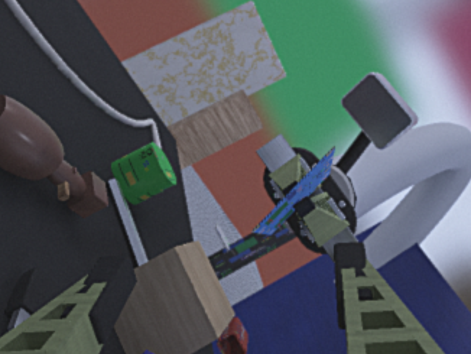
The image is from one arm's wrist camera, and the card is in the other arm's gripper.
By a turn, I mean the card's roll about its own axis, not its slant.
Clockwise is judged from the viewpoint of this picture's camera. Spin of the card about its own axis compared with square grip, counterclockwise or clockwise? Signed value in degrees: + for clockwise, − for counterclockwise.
-11
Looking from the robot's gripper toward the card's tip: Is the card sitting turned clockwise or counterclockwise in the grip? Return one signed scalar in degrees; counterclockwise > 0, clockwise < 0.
-11
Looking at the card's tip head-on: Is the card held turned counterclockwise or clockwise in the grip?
counterclockwise
